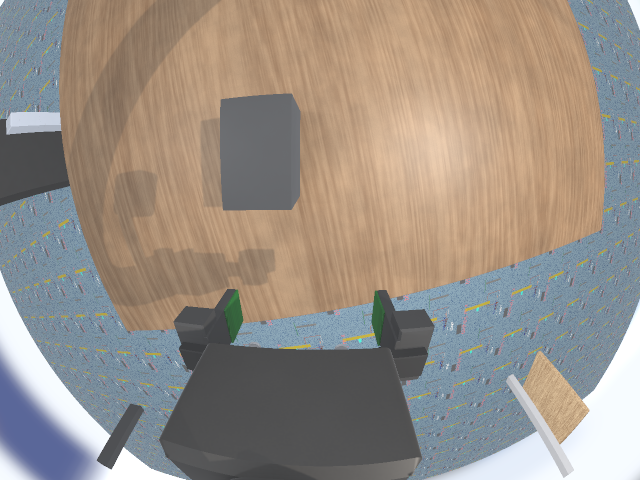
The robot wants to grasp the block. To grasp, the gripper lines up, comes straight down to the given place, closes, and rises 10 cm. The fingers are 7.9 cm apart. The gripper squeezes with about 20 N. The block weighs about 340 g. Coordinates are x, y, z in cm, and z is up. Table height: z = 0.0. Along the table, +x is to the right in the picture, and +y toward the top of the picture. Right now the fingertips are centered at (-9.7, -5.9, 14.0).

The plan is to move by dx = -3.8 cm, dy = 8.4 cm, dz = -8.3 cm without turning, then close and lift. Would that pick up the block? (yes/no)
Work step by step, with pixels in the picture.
Open fingertips: (220, 162) and (312, 157)
Their height above the table: 5.7 cm
Way in: clear.
The fingers overlap it by 1.7 cm from their tips.
Width at the pads: 5.6 cm
Once gripped, the pads press on it head-on.
Weight: about 340 g
Center of mass: (265, 153), 0.5 cm horizontally from the middle of where it's gripped
The pads can hold that.
Answer: yes

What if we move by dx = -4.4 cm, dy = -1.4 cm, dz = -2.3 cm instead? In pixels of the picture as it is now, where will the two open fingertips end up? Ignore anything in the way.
(197, 300) and (301, 305)

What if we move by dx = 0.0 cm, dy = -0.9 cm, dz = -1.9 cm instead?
(250, 300) and (366, 301)

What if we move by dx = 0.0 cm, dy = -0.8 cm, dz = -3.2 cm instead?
(254, 290) and (364, 291)

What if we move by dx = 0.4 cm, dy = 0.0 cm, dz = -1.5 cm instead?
(253, 293) and (375, 293)
